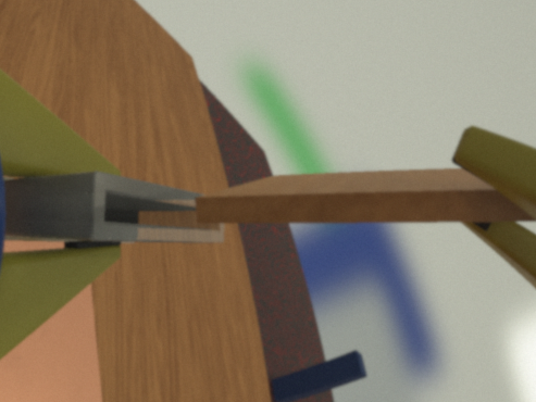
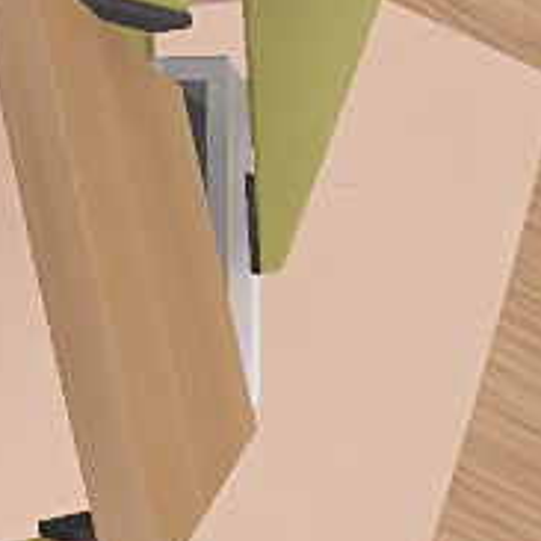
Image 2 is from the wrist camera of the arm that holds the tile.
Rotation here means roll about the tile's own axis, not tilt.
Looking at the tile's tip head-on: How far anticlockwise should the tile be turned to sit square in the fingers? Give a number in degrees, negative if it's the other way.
+13
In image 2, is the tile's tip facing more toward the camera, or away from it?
away
